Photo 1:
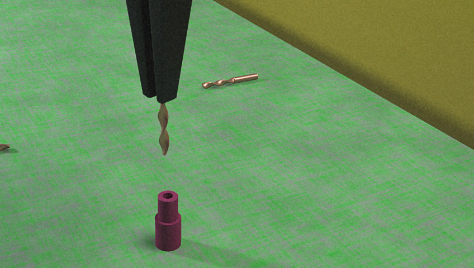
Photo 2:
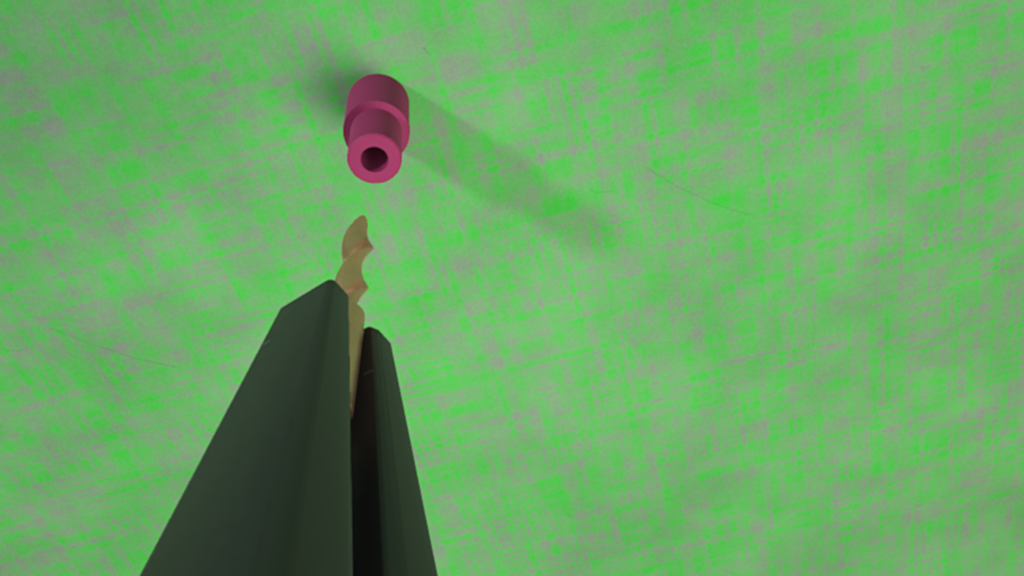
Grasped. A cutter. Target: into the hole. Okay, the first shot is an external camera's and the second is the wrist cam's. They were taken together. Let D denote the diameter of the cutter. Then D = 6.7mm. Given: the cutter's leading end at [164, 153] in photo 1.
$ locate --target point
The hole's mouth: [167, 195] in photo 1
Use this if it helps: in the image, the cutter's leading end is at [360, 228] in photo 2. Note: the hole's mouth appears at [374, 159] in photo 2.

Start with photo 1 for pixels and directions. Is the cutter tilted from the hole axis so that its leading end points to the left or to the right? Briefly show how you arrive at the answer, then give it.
Leading end at [164, 153]
30 mm back along its center line: [162, 109]
If it were straight, that would be at [164, 110]
The difference has a component of 1.5 px to the left
At about 1.65 px/mm, that's 1.5 / 1.65 = 0.9 mm
Its tail end leans asin(0.9 / 30) = 2° that way, so its leading end points to the right
Answer: Right
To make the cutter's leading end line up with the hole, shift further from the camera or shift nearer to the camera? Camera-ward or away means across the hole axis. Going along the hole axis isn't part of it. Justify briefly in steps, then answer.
Photo 1: leading end at [164, 153], hole at [167, 195]
Photo 2: leading end at [360, 228], hole at [374, 159]
Let g be the gap along the axis, d the offset away from photo 1's camera, and s the offset to the right in photo 1
s ≈ -1.8 mm
In photo 1 it looks 26.9 mm out along the axis: 0.83 g + 0.55 d = 26.9
In photo 2 it looks 15.1 mm out along the axis: 0.41 g - 0.91 d + 0.03 s = 15.1
Solving: g = 33.5 mm, d = -1.6 mm
Answer: Further
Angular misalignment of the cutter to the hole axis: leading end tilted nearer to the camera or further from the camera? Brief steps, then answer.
If it were straight, the cutter would be seen about 60° from end-on
It's seen about 62° from end-on
Its tail end leans 62 - 60 = 2° further from the camera, so its leading end points nearer to the camera
Answer: Nearer
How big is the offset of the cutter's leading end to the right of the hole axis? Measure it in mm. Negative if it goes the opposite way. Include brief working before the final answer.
Leading end at [164, 153], hole at [167, 195]
Gap along the axis ≈ 33.3 mm
Pushed straight in, it lands at [165, 197]
Its miss has a component of 2.8 px to the left
Scale that way ≈ 1.54 px/mm
Offset = 2.8 / 1.54 = 1.8 mm
Answer: -1.8
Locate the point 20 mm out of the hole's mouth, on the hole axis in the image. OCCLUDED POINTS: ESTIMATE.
[167, 169]
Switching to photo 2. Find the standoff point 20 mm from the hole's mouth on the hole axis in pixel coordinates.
[371, 195]
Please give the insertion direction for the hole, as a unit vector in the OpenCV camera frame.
[-0.10, -0.53, 0.84]
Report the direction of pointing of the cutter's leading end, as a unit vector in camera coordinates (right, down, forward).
[-0.08, -0.50, 0.86]
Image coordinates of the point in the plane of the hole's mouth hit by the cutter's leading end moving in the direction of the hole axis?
[366, 164]
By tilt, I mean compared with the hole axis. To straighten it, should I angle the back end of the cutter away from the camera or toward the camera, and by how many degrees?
Away from the camera, 2 degrees
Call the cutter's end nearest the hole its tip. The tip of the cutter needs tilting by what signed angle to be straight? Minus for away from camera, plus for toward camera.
+2°
